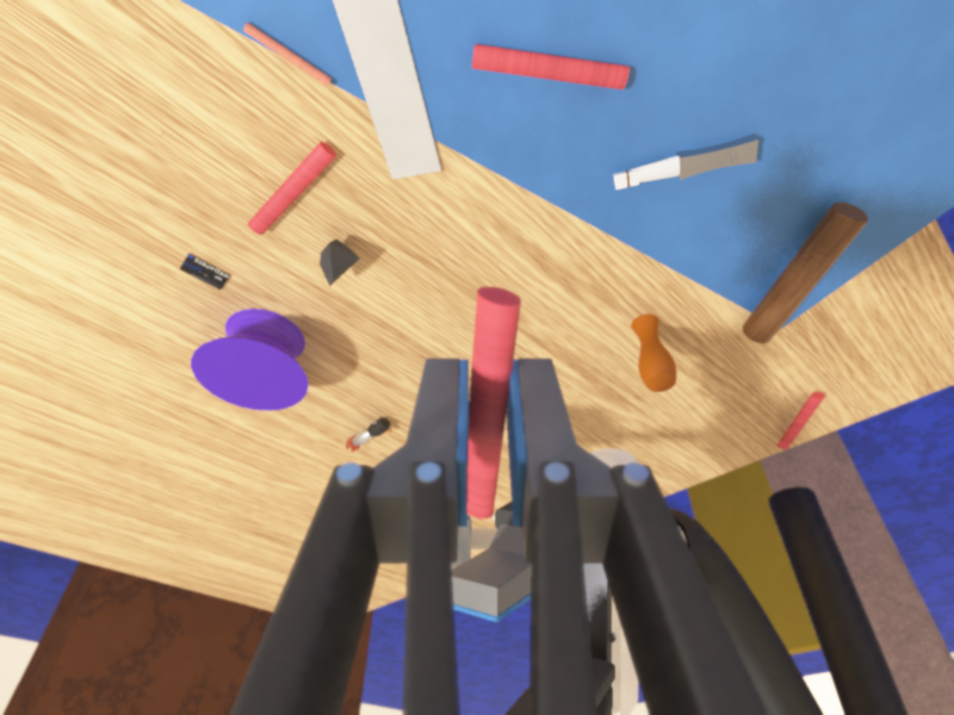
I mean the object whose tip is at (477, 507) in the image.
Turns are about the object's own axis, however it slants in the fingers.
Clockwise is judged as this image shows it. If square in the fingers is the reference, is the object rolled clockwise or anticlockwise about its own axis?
clockwise
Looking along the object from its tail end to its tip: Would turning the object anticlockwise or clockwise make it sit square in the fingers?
anticlockwise
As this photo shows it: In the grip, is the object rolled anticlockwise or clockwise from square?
clockwise
